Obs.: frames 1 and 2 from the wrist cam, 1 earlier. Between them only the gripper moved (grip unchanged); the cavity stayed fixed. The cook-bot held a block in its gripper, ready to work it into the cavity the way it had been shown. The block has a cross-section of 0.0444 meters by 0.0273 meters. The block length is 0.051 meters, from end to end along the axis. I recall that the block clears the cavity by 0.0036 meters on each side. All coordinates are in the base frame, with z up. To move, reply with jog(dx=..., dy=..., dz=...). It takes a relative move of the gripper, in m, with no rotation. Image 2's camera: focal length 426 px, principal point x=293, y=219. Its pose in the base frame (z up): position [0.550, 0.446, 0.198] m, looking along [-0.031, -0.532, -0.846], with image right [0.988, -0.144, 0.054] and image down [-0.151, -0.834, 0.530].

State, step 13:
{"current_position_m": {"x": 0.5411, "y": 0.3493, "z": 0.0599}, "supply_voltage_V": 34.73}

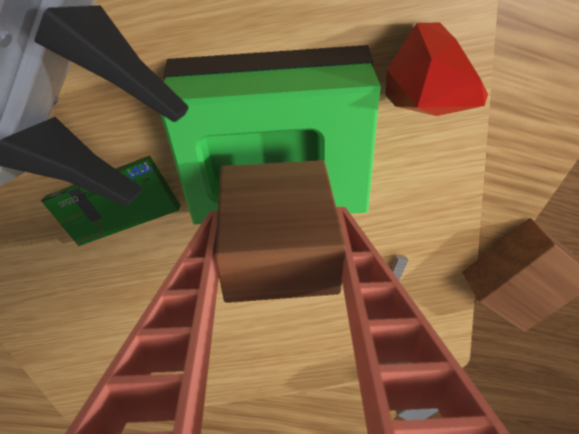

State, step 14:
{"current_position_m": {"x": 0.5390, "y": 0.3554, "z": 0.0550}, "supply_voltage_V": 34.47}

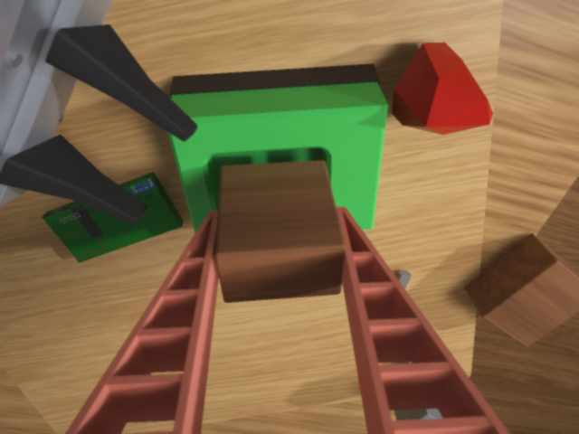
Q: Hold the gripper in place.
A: jog(dx=0.0000, dy=0.0000, dz=0.0000)
